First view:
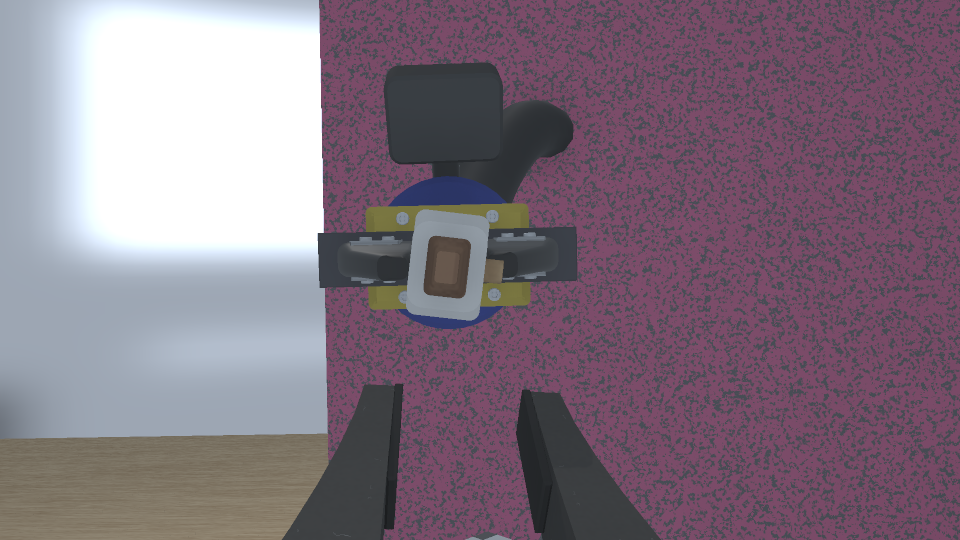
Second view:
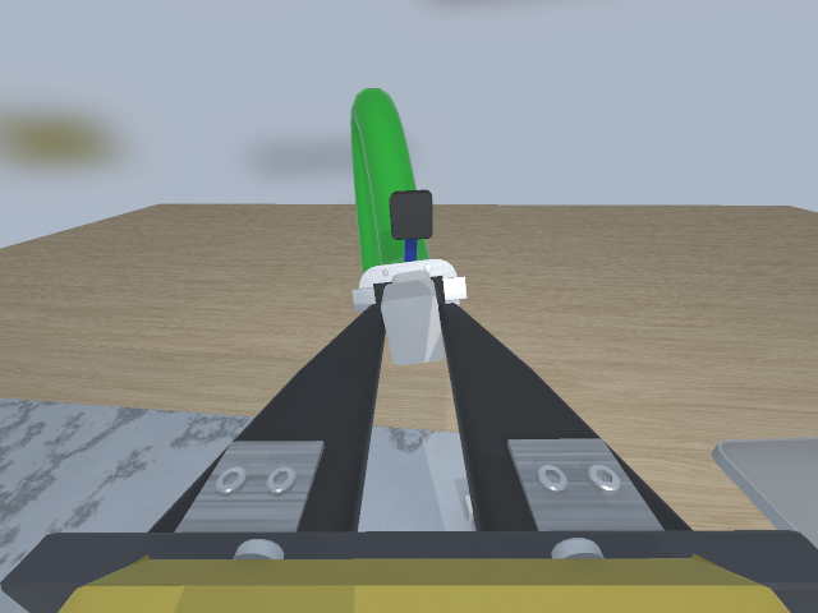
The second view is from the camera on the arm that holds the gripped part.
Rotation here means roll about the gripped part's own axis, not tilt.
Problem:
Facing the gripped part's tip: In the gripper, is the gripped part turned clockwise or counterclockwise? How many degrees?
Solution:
8 degrees clockwise

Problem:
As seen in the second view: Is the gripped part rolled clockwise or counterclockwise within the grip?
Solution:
counterclockwise

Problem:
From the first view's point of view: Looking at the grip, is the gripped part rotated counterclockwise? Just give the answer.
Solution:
no
